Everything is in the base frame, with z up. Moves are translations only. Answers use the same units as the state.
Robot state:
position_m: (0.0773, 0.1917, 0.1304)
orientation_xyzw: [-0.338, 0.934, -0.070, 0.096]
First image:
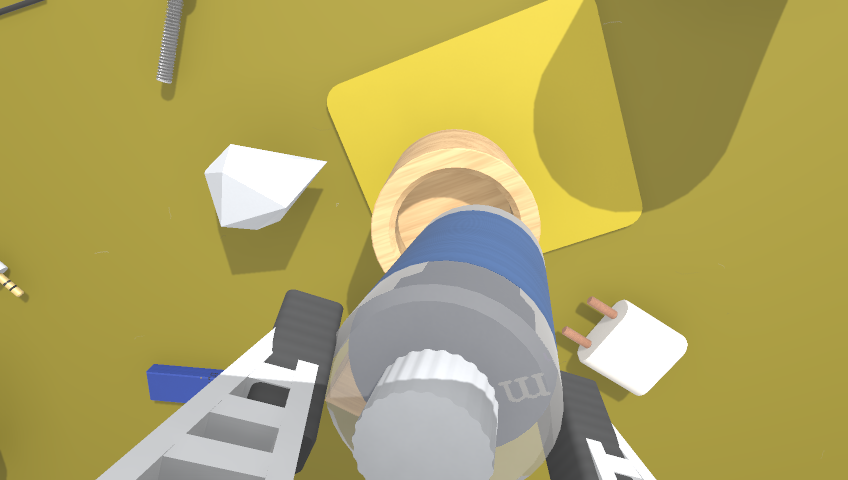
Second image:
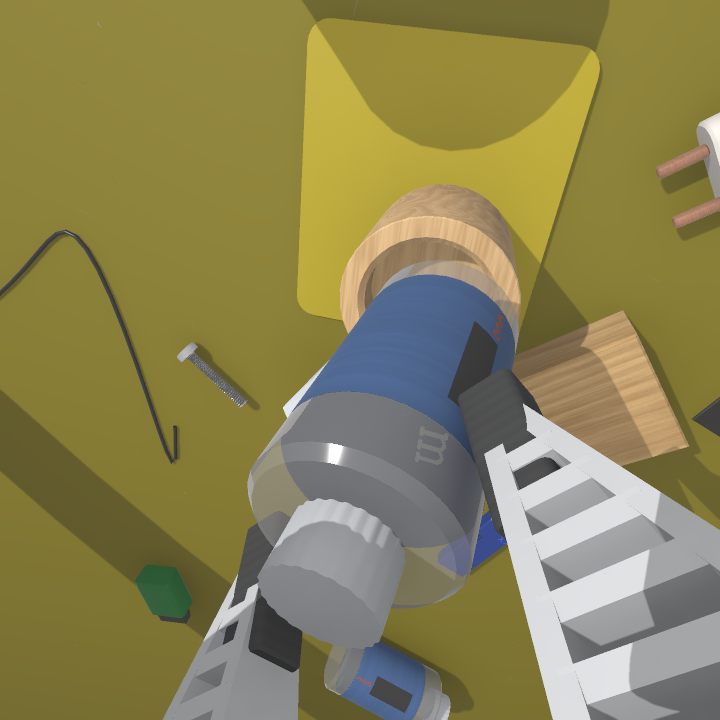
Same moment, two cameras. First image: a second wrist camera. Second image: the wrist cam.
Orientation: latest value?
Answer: [-0.338, 0.934, -0.070, 0.096]

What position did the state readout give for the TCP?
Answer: (0.0773, 0.1917, 0.1304)

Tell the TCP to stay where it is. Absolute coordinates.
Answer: (0.0773, 0.1917, 0.1304)
